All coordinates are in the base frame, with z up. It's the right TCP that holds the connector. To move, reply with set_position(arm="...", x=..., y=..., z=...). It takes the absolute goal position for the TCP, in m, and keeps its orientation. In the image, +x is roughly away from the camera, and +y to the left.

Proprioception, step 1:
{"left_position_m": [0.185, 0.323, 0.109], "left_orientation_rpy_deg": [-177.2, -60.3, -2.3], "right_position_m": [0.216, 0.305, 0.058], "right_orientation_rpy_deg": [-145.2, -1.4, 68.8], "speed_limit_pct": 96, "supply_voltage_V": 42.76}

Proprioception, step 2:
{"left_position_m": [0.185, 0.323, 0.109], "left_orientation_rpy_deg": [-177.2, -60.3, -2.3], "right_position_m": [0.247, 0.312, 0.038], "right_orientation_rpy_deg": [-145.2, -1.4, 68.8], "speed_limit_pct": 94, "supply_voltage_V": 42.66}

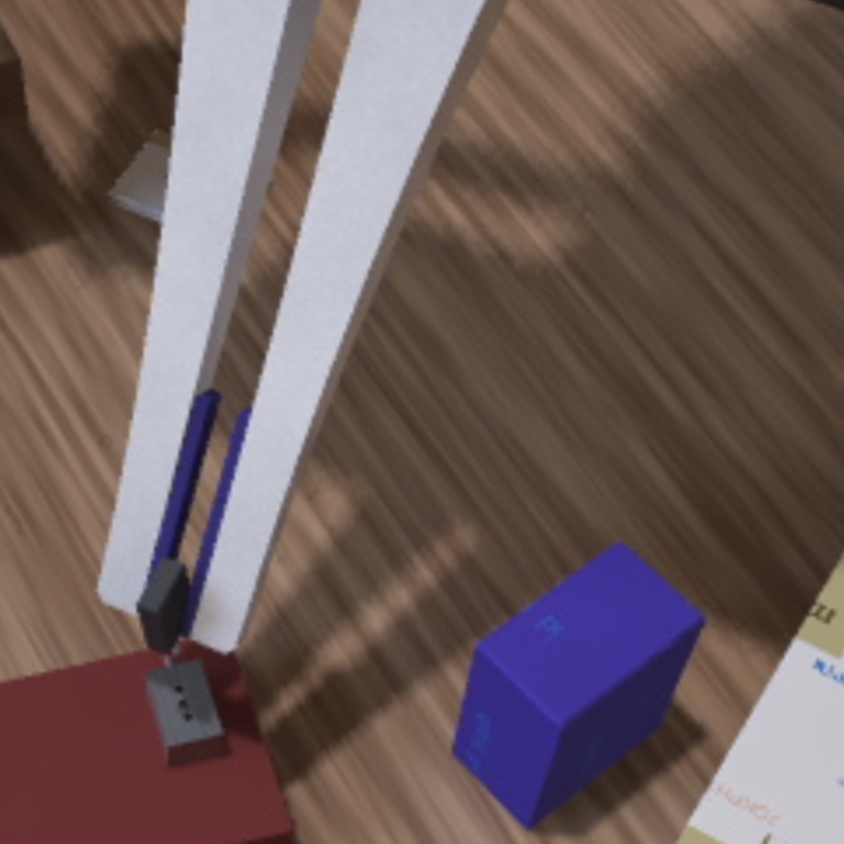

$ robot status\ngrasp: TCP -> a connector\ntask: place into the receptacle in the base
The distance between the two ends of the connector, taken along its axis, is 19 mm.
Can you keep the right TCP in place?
set_position(arm="right", x=0.247, y=0.312, z=0.038)
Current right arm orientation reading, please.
[-145.2, -1.4, 68.8]
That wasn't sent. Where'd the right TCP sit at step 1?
[0.216, 0.305, 0.058]
